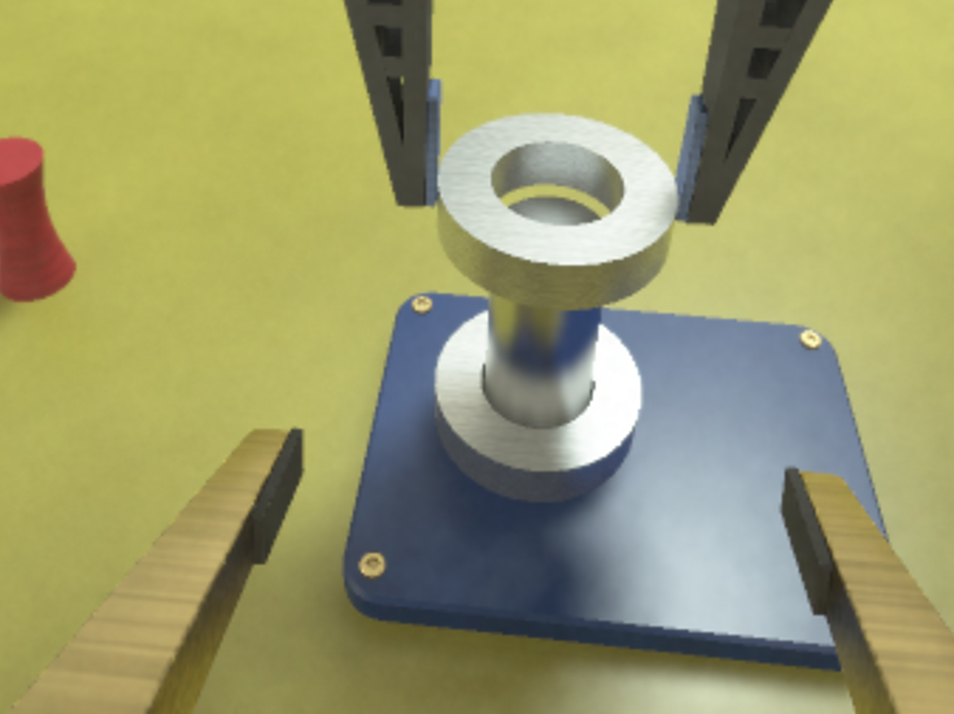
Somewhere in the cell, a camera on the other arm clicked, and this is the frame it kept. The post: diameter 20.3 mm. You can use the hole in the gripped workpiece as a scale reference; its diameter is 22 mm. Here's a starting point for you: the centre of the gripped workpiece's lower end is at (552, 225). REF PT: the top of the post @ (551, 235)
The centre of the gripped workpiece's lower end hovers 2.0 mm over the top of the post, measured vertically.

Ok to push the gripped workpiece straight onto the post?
Yes. It's lined up and straight, so slide it straight on.
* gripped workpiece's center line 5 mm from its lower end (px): (555, 202)
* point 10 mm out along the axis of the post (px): (556, 190)
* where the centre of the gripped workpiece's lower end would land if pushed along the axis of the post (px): (551, 234)
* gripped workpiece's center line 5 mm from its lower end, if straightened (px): (554, 203)
